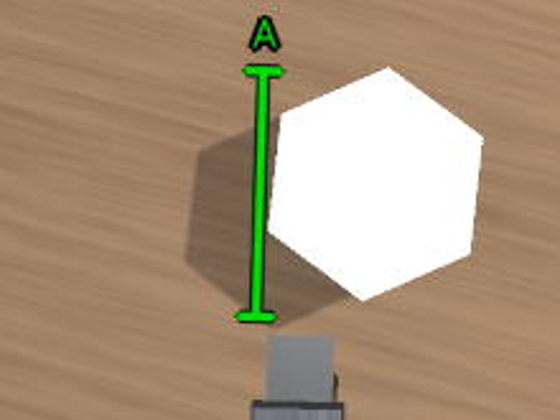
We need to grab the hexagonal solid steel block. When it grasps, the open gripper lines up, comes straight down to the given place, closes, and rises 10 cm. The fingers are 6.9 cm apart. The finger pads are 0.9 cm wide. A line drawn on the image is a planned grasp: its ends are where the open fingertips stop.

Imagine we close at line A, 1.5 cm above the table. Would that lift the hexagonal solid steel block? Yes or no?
No
